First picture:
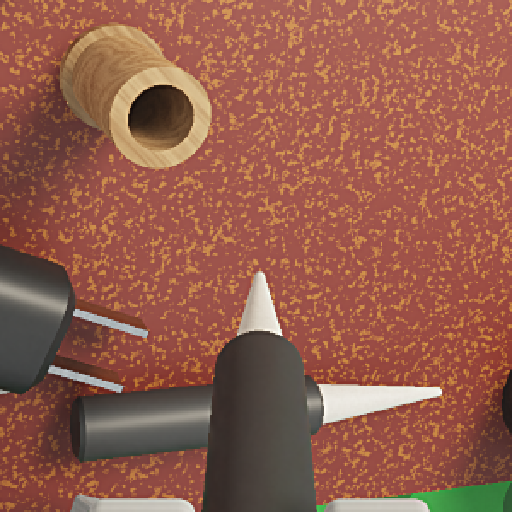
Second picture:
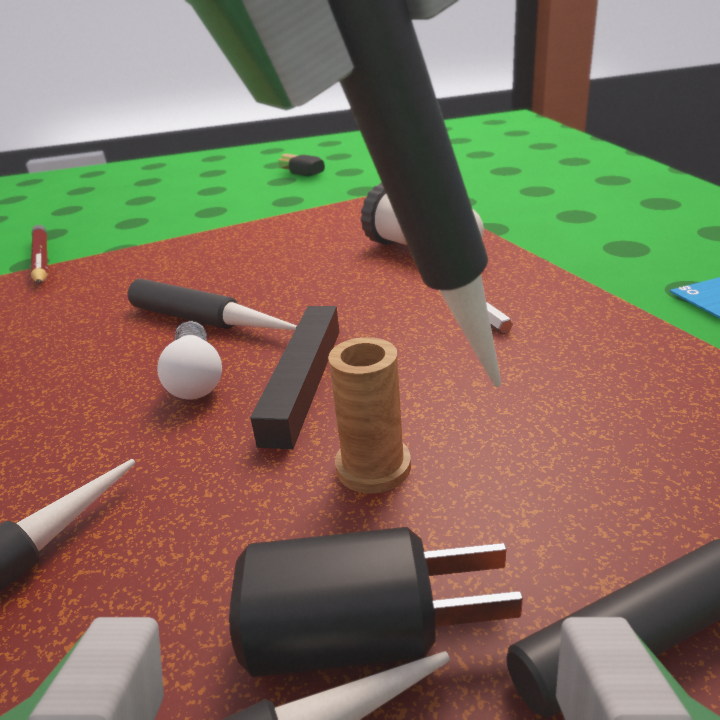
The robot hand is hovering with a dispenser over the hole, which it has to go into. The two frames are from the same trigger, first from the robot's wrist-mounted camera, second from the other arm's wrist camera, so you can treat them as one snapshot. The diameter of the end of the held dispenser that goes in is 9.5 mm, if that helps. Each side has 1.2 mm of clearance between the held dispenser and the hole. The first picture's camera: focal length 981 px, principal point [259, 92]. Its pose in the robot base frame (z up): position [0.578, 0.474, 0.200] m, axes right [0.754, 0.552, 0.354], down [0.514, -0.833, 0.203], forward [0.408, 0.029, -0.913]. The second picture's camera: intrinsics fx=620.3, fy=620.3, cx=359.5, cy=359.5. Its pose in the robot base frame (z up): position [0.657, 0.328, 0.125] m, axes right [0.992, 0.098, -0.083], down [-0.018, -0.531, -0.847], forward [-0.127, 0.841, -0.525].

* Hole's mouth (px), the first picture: [161, 117]
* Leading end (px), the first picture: [259, 276]
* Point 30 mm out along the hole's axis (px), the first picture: [216, 165]
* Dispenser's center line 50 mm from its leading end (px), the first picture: [259, 425]
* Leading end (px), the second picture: [497, 383]
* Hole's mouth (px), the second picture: [362, 354]
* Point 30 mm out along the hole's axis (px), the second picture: [352, 246]
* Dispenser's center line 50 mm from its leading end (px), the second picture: [431, 205]
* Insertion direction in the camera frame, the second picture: [0.08, 0.85, 0.53]
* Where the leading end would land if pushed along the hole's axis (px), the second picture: [497, 385]
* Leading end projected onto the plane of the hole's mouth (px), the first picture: [258, 275]
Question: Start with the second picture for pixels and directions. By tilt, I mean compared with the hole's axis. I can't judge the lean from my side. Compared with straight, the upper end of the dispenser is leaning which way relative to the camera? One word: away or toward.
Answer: toward
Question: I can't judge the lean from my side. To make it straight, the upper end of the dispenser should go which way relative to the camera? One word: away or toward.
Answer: away
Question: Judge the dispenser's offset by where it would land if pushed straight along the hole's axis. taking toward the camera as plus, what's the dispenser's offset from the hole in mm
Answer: +15.9 mm
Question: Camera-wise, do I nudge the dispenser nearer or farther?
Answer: farther
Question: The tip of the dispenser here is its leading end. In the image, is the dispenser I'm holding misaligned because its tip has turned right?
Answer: Yes
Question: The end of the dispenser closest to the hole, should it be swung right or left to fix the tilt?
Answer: It should be swung left.
